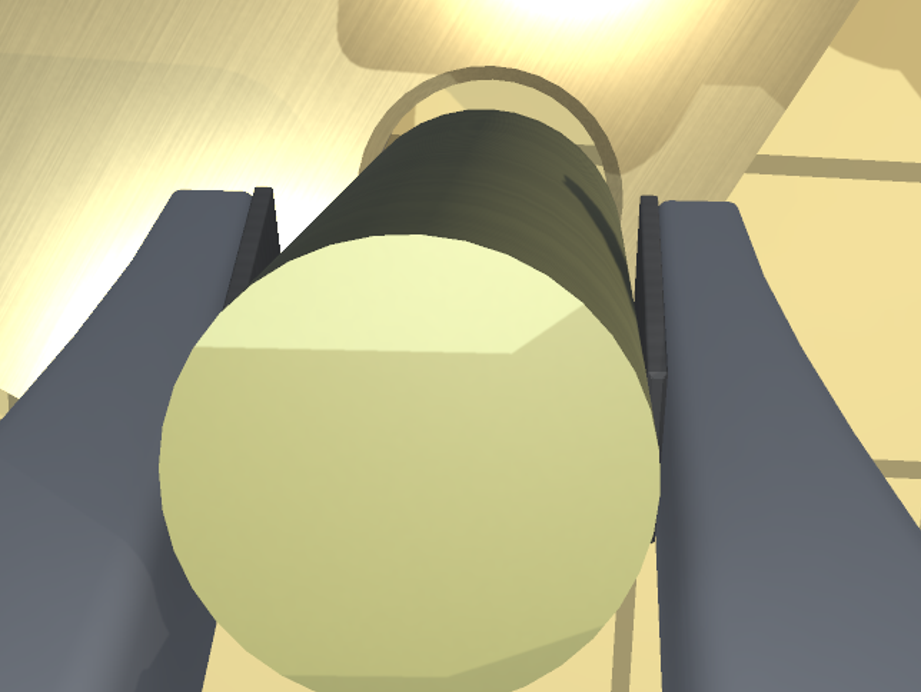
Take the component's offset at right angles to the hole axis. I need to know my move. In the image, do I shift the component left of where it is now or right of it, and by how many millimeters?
Left of it, 1.6 mm
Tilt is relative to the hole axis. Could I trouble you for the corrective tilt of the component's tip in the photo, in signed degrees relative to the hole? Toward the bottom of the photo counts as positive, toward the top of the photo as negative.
-5°
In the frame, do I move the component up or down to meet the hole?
down
